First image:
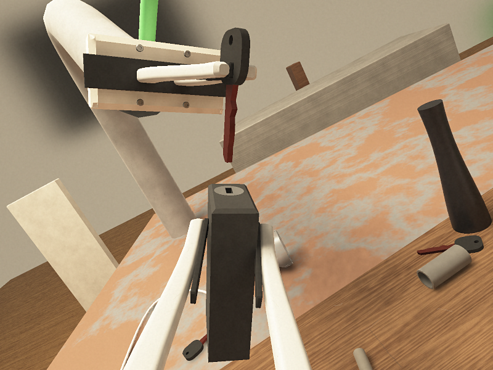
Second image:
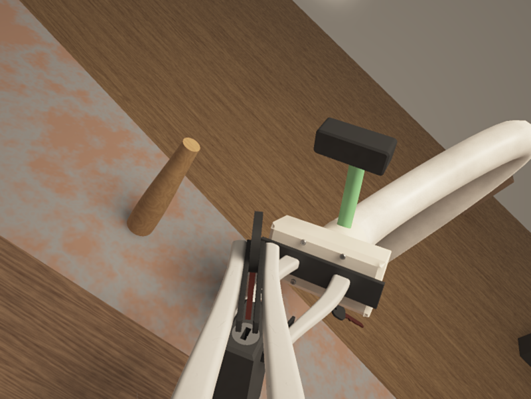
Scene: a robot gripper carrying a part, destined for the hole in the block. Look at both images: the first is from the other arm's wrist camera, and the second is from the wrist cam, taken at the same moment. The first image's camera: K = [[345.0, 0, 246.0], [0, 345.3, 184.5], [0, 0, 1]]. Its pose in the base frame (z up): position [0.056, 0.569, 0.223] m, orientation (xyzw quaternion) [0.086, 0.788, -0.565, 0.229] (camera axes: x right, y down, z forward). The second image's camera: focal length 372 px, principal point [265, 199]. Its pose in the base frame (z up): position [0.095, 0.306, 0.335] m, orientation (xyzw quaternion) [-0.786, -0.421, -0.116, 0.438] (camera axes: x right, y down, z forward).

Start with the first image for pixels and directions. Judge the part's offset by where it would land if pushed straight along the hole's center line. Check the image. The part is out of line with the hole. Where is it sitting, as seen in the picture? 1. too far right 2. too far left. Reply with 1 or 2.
2
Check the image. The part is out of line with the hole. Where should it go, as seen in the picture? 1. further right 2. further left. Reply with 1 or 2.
1
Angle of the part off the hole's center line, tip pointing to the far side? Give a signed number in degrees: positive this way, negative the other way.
-3.4
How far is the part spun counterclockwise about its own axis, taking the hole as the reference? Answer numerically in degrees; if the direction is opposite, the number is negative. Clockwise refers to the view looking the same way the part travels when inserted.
17.8
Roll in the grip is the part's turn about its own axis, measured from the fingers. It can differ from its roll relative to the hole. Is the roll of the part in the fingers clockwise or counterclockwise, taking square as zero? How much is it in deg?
0.0 deg
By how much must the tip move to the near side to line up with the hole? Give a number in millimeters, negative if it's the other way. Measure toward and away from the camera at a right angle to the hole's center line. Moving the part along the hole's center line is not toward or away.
2.0
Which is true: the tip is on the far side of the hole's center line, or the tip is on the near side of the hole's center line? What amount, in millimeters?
Far side, 2.0 mm
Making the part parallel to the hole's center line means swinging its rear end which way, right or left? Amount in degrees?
Left, 0.9 deg
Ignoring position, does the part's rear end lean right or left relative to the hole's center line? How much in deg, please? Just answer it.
Right, 0.9 deg
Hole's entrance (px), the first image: [229, 190]
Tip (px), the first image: [228, 162]
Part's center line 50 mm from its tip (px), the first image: [234, 42]
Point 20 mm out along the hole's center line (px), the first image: [230, 147]
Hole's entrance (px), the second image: [245, 333]
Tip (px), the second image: [248, 317]
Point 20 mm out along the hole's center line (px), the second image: [250, 302]
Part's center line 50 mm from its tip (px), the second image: [257, 229]
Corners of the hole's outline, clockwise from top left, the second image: [246, 326], [251, 329], [245, 340], [239, 338]
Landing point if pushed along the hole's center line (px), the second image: [245, 337]
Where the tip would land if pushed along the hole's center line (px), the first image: [227, 189]
